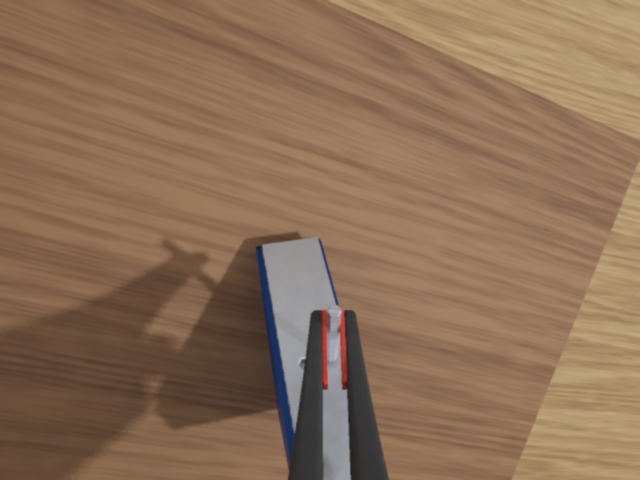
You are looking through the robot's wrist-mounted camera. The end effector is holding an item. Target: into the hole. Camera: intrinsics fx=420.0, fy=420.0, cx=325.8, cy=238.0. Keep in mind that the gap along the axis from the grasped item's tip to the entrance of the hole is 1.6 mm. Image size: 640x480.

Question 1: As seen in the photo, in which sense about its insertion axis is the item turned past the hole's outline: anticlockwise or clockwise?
clockwise

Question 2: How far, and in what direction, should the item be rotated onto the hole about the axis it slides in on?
12 degrees counterclockwise

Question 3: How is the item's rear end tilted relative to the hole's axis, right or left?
left

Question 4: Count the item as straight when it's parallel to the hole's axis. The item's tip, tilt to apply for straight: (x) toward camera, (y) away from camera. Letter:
x

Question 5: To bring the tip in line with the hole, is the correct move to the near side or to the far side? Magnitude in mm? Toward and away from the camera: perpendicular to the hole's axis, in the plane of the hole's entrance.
near side, 3.4 mm

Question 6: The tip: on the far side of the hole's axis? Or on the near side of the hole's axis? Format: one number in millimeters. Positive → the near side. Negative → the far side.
-3.4

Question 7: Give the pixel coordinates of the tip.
[331, 357]

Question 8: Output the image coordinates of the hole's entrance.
[304, 363]

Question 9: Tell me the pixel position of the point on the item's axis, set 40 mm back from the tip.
[333, 318]

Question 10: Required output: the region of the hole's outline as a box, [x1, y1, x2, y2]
[299, 357, 310, 368]

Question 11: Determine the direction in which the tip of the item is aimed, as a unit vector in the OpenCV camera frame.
[0.00, 0.52, 0.86]

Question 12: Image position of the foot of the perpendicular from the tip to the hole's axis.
[305, 361]

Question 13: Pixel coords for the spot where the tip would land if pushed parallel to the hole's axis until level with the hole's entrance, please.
[331, 358]

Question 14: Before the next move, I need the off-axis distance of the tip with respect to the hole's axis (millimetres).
9.9 mm

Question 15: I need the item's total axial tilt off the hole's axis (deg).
7°
